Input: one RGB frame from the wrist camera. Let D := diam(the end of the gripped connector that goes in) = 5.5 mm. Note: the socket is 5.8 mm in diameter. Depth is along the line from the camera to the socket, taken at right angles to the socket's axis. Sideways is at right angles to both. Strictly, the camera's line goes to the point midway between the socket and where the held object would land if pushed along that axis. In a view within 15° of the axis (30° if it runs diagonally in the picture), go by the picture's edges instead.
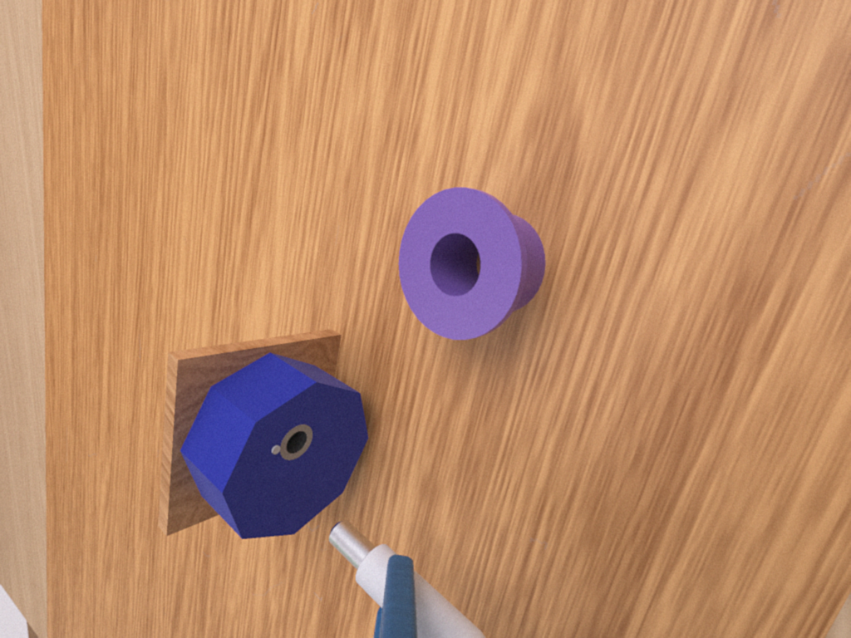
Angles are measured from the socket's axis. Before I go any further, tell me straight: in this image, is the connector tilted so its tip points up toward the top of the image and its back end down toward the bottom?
Yes

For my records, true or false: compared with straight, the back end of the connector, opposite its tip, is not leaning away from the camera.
False

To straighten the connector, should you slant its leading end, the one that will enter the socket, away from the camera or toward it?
away

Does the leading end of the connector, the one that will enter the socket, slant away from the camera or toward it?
toward

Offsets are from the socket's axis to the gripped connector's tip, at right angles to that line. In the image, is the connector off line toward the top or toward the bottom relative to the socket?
Toward the bottom

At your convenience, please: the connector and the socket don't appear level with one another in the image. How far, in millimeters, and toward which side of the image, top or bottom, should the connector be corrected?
Toward the top, 8.6 mm

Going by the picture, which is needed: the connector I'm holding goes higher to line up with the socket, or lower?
higher
